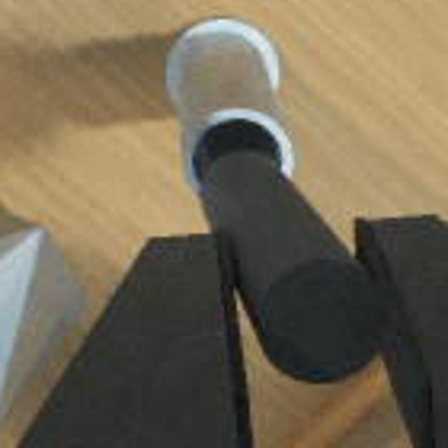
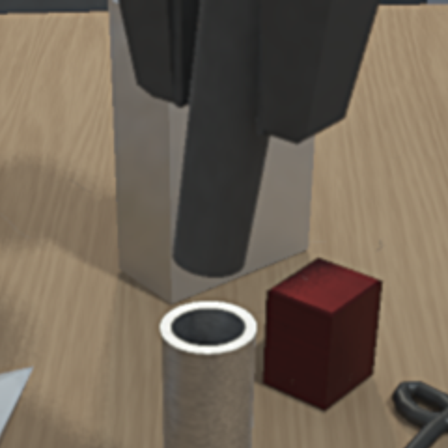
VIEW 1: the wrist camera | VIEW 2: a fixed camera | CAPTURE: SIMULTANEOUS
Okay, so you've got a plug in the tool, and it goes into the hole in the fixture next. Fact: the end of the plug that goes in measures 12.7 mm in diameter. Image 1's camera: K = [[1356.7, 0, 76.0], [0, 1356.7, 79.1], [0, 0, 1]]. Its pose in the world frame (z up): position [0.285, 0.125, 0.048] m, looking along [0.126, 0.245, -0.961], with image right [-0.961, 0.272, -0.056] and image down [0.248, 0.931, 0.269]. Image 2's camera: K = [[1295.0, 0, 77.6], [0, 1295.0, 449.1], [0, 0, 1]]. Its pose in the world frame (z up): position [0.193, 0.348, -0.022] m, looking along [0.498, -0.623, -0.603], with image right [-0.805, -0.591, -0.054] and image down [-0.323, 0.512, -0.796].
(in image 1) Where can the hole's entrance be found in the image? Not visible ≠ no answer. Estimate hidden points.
(237, 161)

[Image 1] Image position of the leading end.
(242, 193)

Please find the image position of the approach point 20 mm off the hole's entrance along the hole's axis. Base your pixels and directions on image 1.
(246, 212)

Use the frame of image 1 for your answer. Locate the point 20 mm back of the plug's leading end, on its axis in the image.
(272, 240)

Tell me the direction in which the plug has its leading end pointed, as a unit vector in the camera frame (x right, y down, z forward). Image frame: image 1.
[-0.06, -0.20, 0.98]

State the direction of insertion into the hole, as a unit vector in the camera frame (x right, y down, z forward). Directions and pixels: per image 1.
[0.06, -0.27, 0.96]

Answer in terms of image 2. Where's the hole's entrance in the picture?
(208, 326)

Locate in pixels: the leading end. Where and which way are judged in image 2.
(208, 258)

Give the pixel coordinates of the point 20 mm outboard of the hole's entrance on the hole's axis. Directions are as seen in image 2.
(209, 218)

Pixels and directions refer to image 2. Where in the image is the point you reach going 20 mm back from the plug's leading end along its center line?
(226, 144)

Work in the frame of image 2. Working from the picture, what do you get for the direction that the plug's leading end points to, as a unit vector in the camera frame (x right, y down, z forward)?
[-0.07, 0.77, 0.64]

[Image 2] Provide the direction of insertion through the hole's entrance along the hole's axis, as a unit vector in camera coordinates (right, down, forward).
[0.05, 0.80, 0.60]

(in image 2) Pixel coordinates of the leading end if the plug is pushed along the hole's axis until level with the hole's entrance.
(208, 326)

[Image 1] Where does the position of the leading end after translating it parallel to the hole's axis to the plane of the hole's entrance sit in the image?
(237, 161)

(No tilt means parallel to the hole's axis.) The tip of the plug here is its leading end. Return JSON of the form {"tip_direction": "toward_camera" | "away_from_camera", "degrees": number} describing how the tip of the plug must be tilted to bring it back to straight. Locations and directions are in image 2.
{"tip_direction": "toward_camera", "degrees": 2}

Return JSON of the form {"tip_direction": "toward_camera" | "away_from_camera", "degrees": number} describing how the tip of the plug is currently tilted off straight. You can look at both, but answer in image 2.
{"tip_direction": "away_from_camera", "degrees": 2}

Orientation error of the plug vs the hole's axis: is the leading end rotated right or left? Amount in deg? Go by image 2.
left, 7°

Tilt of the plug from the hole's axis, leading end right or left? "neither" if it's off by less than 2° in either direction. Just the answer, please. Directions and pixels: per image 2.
left
